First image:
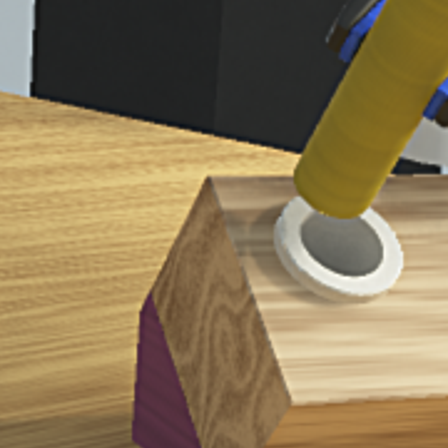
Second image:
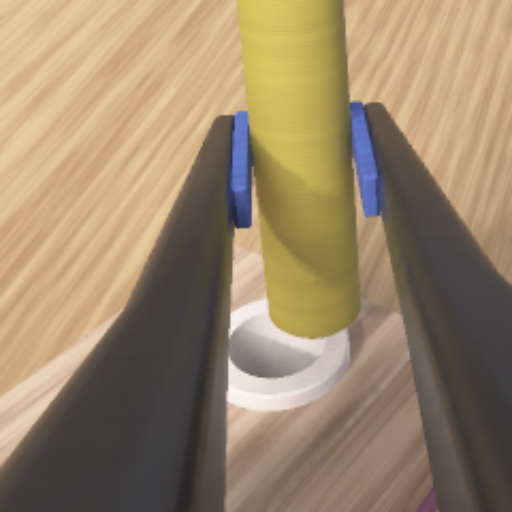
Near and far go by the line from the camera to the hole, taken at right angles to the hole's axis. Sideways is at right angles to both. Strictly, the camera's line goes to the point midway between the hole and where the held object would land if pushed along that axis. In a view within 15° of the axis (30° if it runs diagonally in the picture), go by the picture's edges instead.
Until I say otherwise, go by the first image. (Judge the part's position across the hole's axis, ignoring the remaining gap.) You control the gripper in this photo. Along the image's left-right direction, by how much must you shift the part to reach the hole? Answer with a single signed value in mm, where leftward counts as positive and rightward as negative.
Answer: -6 mm
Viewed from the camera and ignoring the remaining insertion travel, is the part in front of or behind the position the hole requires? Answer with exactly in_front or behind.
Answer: behind
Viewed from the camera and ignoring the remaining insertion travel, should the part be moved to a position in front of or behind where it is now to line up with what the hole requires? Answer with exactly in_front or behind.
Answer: in_front
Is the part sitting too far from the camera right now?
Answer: Yes
